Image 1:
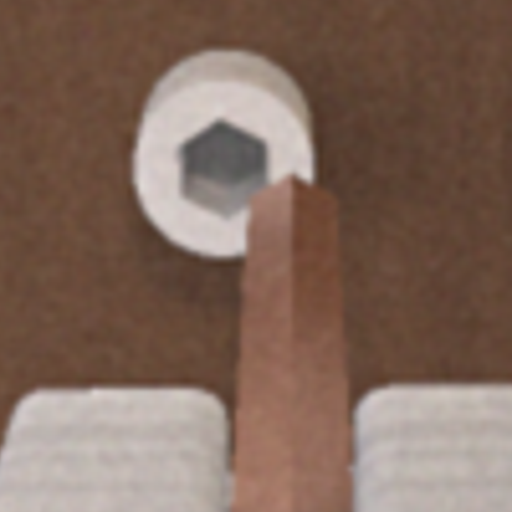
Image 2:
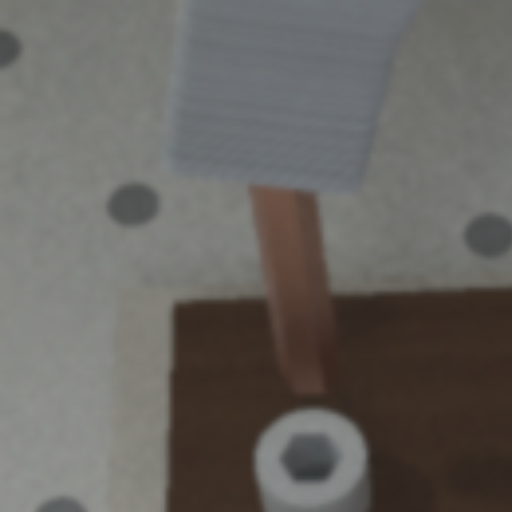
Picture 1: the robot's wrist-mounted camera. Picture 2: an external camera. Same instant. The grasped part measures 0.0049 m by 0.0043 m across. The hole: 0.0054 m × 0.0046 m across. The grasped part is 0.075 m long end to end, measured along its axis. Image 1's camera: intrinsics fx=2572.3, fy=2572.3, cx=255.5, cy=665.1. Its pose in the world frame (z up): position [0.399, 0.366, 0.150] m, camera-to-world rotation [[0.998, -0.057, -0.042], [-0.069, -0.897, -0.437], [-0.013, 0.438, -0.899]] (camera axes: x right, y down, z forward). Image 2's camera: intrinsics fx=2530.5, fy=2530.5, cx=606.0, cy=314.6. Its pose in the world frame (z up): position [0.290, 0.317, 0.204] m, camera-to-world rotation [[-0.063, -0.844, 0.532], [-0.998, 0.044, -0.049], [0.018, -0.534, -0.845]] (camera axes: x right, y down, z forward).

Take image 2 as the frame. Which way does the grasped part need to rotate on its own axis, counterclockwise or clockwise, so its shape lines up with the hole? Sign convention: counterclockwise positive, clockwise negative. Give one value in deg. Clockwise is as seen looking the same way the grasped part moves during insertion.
3.2
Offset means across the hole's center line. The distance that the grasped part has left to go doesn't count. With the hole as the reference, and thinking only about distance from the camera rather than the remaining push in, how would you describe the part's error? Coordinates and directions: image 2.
Further from the camera than the target
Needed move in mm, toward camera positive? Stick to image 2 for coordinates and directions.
3 mm
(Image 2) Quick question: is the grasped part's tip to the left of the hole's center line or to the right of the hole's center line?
right
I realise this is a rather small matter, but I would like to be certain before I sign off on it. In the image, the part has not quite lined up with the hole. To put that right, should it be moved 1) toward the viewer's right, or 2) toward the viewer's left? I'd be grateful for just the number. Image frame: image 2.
2
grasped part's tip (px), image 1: [292, 220]
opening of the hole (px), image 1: [223, 169]
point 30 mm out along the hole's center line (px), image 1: [206, 364]
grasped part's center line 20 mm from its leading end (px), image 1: [292, 355]
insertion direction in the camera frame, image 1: [0.01, -0.44, 0.90]
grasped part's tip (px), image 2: [310, 373]
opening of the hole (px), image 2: [310, 457]
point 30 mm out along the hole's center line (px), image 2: [277, 256]
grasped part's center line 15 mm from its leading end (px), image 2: [295, 271]
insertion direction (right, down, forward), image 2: [-0.02, 0.53, 0.85]
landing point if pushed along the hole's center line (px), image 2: [318, 420]
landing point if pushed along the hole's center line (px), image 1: [292, 177]
